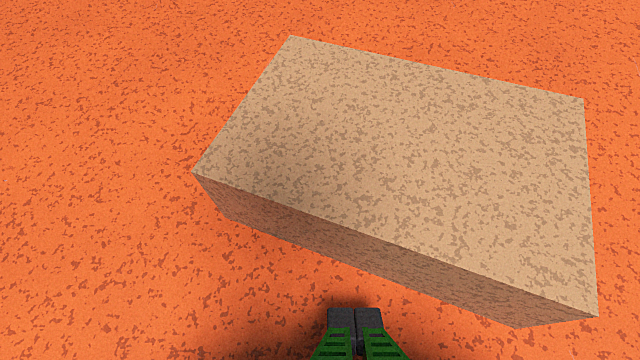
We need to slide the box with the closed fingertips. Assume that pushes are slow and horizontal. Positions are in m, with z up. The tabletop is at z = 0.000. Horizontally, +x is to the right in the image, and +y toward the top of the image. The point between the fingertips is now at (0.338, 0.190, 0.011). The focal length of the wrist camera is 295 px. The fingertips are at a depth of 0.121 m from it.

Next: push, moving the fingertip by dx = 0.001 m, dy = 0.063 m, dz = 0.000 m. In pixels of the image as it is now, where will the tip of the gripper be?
(347, 183)

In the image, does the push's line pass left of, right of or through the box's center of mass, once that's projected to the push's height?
Left of it

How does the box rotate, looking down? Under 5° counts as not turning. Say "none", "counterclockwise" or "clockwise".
clockwise
